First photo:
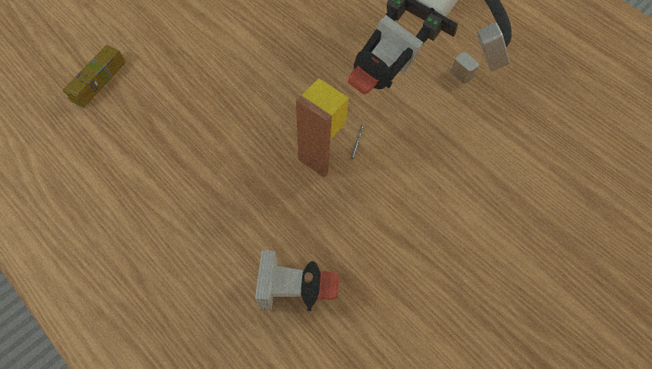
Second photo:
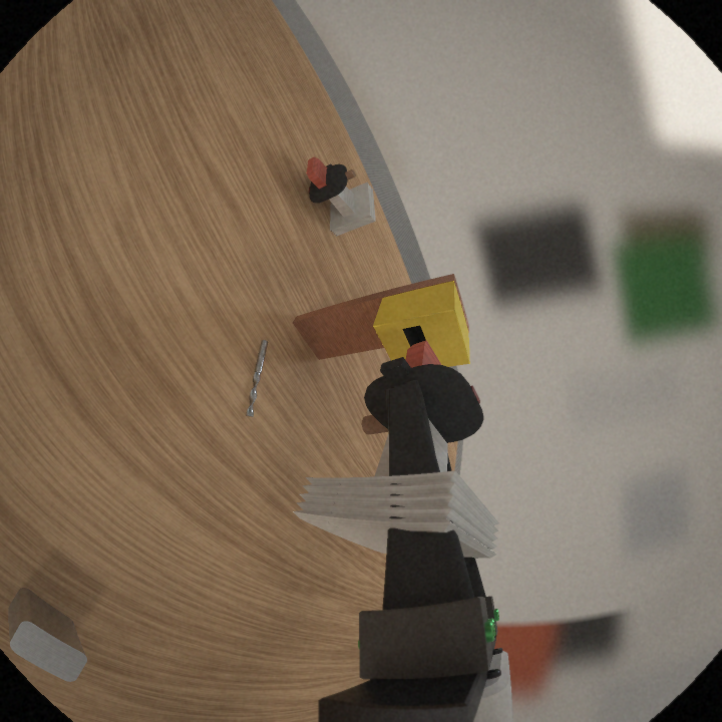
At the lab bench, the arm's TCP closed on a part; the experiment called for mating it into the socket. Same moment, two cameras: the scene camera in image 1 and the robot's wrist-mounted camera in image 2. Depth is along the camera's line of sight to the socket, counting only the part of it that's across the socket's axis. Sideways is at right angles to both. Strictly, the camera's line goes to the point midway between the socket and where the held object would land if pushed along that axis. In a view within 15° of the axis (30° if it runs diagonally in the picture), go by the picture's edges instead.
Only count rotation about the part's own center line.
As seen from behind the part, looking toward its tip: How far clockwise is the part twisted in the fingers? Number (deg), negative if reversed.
-9
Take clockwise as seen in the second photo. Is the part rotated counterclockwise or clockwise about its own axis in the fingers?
counterclockwise
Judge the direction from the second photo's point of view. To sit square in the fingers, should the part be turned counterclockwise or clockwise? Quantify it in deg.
clockwise, 9°
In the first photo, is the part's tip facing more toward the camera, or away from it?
toward
